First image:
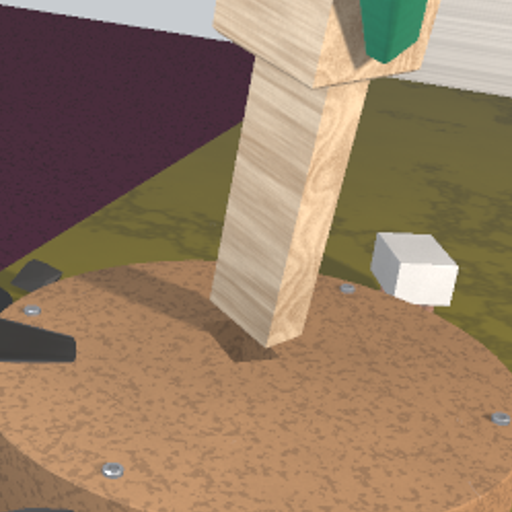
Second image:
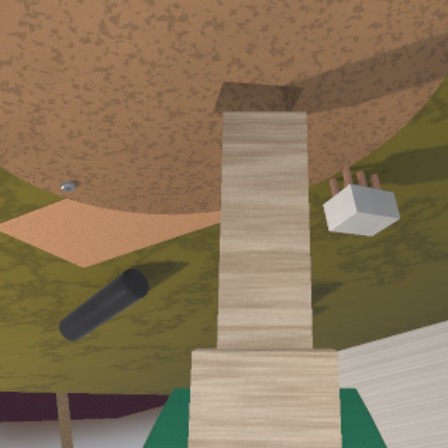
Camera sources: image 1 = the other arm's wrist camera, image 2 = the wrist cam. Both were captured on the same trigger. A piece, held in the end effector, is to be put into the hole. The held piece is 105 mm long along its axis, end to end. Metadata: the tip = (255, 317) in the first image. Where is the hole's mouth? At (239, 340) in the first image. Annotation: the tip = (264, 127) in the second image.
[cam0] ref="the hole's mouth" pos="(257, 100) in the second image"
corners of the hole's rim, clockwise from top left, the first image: (201, 322), (245, 319), (280, 358), (234, 362)
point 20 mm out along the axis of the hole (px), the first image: (248, 270)
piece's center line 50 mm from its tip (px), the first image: (293, 146)
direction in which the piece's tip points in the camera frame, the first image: [-0.16, 0.76, 0.63]
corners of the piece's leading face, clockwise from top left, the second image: (223, 112), (306, 112), (303, 141), (226, 141)
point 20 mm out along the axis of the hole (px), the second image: (270, 162)
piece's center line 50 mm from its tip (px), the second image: (264, 283)
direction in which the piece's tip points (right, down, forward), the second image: [0.00, -0.96, 0.28]
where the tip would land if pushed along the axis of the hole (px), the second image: (261, 112)
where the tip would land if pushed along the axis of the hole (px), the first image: (252, 333)
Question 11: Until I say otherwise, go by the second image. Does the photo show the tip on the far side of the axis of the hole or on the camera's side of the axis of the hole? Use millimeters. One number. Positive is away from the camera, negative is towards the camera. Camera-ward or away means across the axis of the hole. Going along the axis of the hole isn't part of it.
5.9
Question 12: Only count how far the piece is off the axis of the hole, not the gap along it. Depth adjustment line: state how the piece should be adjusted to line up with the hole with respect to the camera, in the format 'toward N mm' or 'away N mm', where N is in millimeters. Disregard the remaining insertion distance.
toward 5.9 mm
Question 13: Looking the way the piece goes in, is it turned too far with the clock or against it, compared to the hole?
Against it
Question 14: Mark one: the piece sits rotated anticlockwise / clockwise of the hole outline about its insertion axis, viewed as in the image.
anticlockwise
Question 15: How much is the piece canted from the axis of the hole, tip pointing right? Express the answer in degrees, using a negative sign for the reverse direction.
10
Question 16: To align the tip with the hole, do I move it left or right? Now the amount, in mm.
left, 0.4 mm
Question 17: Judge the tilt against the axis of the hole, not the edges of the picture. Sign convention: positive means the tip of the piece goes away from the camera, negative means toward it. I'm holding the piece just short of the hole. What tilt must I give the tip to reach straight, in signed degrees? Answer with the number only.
-5
